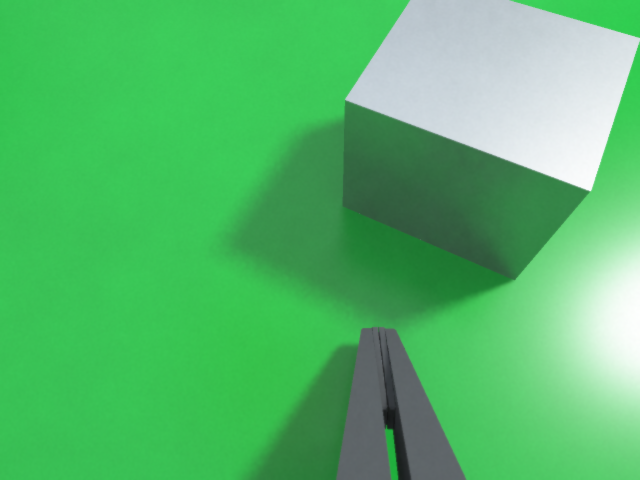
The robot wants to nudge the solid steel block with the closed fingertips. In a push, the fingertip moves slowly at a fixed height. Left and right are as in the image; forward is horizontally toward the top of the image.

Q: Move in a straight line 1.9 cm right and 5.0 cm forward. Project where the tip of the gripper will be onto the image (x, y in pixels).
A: (432, 166)

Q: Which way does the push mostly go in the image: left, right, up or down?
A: up

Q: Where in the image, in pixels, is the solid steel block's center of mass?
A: (471, 133)

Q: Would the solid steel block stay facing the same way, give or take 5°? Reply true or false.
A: false
